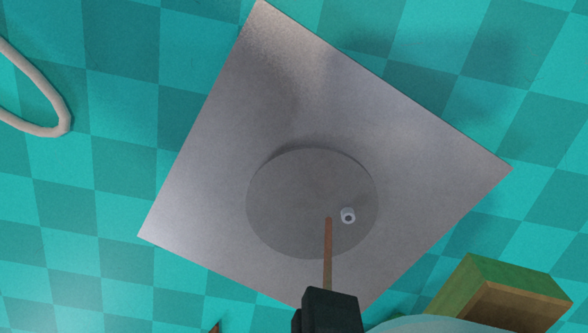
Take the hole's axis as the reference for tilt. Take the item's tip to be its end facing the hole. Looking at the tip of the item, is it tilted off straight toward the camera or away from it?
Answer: Away
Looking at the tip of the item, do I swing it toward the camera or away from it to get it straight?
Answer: Toward
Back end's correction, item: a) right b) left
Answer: a
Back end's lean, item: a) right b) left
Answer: b
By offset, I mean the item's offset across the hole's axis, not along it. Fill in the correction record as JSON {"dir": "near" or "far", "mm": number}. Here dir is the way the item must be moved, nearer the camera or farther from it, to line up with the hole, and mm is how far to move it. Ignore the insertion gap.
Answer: {"dir": "far", "mm": 6}
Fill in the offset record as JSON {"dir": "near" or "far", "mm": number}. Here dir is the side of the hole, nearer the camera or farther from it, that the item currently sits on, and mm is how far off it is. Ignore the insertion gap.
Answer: {"dir": "near", "mm": 6}
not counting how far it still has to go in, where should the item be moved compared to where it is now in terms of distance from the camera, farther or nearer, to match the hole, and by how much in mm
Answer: farther, 6 mm
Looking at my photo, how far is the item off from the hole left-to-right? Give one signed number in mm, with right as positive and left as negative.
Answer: -10 mm
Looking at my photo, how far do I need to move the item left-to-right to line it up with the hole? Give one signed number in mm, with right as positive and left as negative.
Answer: +10 mm
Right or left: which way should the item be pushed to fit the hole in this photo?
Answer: It should be pushed to the right.
